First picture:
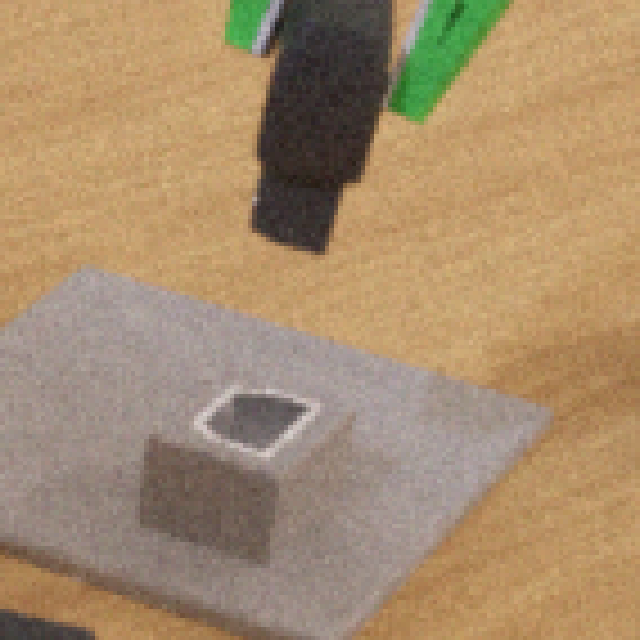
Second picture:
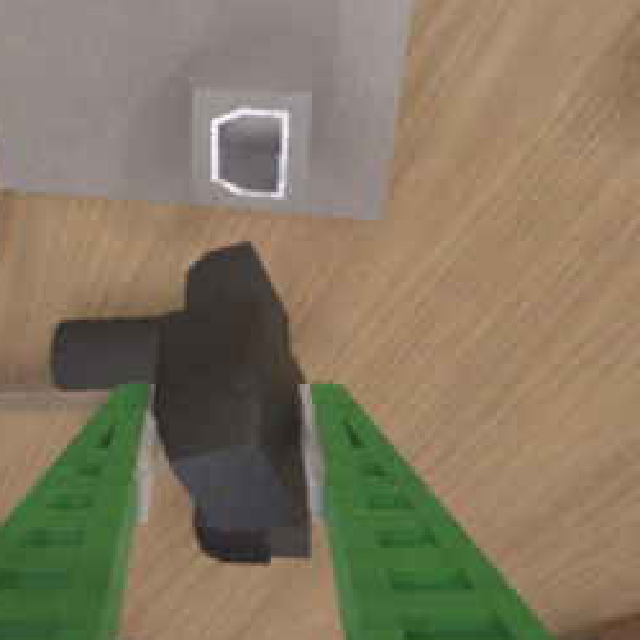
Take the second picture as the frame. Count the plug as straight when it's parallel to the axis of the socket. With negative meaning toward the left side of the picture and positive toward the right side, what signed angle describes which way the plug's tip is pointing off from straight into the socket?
-7°

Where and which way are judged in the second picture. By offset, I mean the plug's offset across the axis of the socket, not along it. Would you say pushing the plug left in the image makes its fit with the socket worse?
No

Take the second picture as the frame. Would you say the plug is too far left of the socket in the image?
No

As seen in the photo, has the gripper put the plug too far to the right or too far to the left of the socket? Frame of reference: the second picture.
It has put it too far to the right.

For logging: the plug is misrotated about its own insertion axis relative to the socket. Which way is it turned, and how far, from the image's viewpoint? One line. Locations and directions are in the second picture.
counterclockwise 21 degrees

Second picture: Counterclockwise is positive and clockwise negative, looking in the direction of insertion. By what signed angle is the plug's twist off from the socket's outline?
+21°

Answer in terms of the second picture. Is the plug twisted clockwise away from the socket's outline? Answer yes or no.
No
